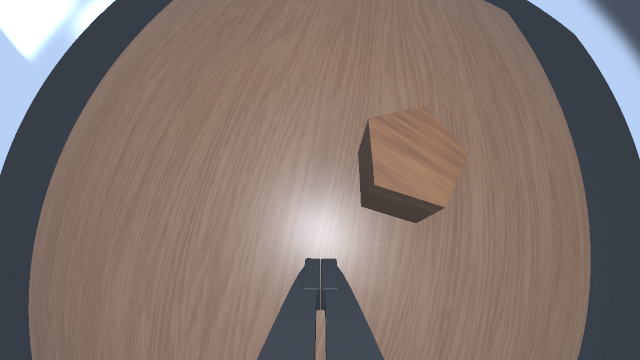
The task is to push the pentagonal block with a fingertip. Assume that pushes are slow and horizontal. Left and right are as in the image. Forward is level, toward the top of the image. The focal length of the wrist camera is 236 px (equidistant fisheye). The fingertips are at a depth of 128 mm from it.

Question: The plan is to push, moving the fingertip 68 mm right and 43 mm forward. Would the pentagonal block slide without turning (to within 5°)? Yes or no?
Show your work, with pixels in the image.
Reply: The push goes from (320, 269) to (424, 196).
In the image, it goes mostly right.
The center of mass is at (407, 166). Projected to the push's height, it's at (402, 172).
The push's line passes below the center of mass.
Pushing right, below the center of mass, turns it counterclockwise.
Answer: No
